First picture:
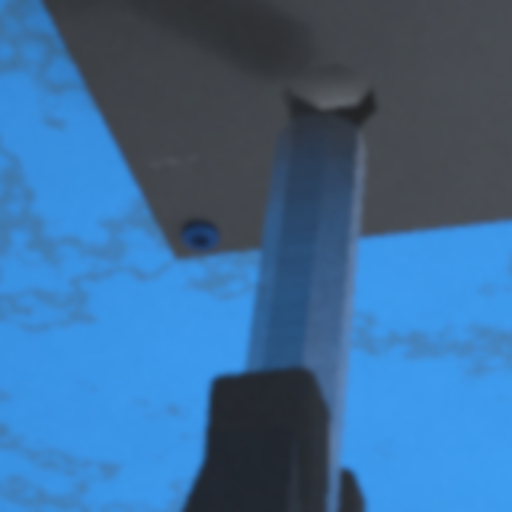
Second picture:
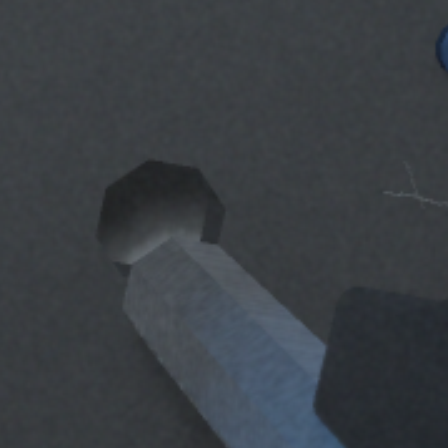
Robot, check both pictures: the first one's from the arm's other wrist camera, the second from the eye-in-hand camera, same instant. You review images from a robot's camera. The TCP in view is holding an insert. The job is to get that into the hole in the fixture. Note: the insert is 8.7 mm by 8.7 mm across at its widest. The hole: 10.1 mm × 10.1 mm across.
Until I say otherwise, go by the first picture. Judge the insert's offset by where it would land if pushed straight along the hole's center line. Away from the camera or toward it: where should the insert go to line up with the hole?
Away from it

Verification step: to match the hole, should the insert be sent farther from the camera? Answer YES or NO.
YES

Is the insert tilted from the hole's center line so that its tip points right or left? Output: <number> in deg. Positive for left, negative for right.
-3

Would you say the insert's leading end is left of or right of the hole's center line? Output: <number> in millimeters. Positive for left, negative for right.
1

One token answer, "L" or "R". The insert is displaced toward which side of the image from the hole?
L
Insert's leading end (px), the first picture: [321, 145]
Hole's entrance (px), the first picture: [329, 101]
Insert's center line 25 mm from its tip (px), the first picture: [299, 341]
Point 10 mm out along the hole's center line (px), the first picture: [326, 168]
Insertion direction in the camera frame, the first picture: [0.05, -0.86, 0.51]
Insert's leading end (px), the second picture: [182, 295]
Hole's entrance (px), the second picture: [160, 222]
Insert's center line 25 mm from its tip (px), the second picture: [302, 427]
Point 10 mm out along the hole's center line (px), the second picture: [193, 257]
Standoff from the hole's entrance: 10 mm
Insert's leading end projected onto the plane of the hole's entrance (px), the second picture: [151, 258]
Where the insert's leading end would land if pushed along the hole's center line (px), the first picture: [324, 80]

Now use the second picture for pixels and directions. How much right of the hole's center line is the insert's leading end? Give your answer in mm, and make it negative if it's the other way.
-1
